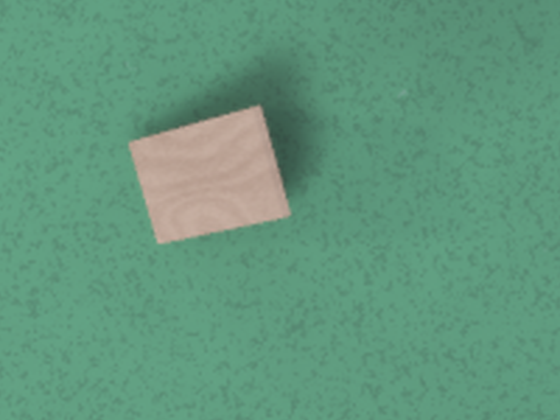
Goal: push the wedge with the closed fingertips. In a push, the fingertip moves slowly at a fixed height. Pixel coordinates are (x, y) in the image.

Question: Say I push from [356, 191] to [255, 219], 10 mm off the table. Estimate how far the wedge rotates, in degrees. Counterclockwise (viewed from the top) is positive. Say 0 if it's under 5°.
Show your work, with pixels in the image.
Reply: In the image, it goes mostly left.
The center of mass is at [224, 171].
The push's line passes below the center of mass.
Pushing left, below the center of mass, turns it clockwise.
Answer: -44
